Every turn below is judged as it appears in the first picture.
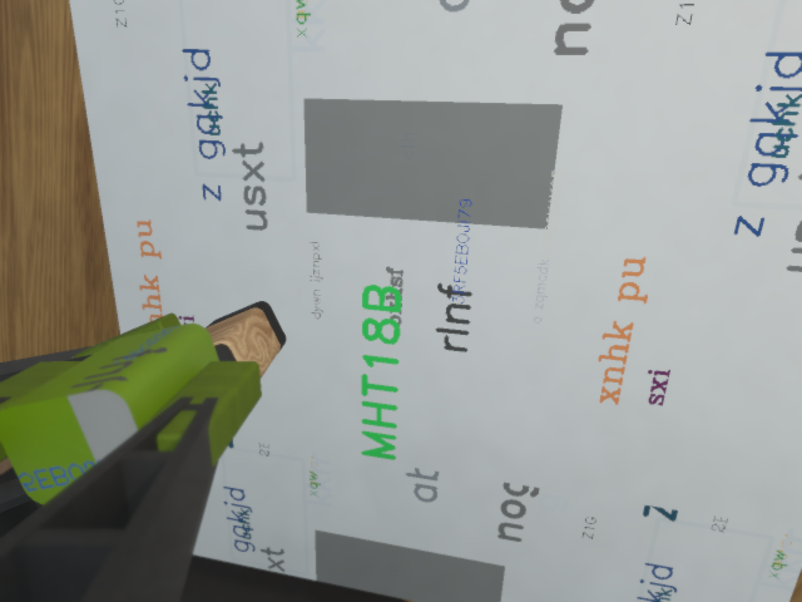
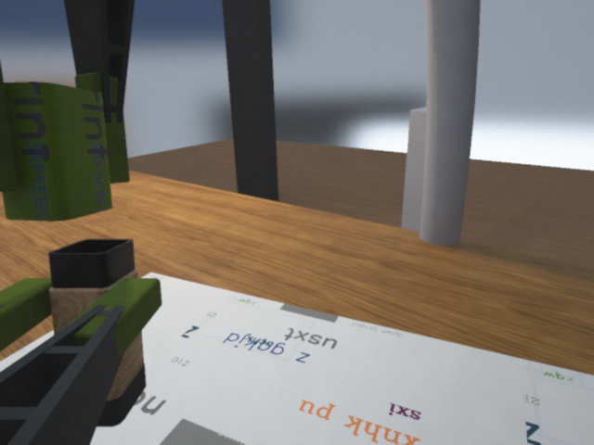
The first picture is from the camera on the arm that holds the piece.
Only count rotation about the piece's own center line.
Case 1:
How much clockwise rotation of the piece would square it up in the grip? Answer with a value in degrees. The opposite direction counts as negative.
12
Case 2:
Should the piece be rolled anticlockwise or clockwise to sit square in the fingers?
Clockwise
